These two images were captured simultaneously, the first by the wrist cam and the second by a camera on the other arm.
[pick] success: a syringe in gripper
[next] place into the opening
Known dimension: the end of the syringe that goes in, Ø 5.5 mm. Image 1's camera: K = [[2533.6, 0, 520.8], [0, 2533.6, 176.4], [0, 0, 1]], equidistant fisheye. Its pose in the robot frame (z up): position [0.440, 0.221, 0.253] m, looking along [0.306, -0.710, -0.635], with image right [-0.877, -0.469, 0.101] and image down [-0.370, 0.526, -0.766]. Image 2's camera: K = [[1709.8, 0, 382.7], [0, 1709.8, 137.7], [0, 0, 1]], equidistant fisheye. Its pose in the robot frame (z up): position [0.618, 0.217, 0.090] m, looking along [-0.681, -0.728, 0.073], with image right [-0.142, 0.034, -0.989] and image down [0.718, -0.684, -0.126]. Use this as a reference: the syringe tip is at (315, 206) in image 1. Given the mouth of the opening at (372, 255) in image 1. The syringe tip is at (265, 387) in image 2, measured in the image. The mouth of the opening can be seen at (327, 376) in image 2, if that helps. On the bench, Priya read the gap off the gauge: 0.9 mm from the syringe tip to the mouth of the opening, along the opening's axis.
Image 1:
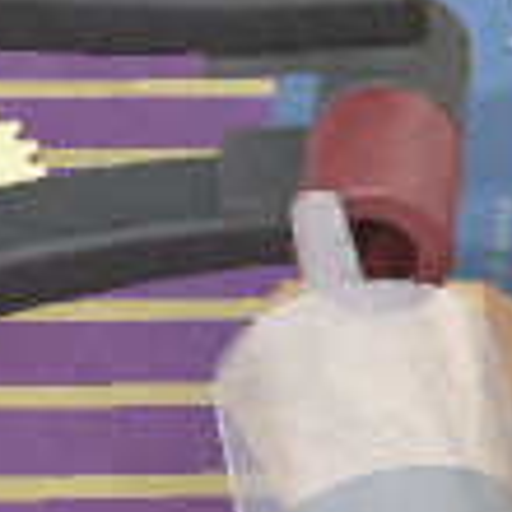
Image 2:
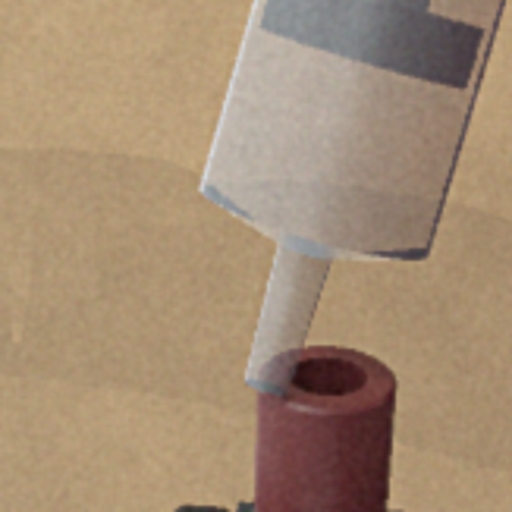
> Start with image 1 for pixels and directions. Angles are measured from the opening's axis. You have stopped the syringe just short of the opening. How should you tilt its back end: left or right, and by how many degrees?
Left, 17°
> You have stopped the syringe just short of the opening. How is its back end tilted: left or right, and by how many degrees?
Right, 17°
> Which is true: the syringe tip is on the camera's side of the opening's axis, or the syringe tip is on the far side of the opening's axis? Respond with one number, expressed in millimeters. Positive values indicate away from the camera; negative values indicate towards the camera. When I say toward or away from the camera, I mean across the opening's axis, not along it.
-5.3
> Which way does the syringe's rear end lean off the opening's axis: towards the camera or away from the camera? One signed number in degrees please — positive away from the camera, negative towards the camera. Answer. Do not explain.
11
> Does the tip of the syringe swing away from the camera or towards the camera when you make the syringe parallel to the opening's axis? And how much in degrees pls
Away, 11°
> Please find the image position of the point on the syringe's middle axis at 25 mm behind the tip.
(370, 443)
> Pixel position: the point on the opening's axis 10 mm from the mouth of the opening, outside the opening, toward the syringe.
(363, 330)
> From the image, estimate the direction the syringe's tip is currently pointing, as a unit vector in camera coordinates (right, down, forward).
[-0.22, -0.76, 0.61]
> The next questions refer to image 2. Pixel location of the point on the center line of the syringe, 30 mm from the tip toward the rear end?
(350, 100)
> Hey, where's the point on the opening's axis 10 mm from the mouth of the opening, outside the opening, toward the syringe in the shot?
(331, 288)
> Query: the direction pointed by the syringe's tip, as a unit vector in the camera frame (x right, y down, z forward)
[-0.29, 0.95, 0.09]
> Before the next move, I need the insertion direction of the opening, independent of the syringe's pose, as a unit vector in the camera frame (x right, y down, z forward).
[-0.06, 0.93, 0.35]
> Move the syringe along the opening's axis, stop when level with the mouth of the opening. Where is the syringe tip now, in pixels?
(265, 394)
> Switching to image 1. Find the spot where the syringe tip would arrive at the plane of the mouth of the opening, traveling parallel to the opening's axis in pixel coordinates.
(316, 200)
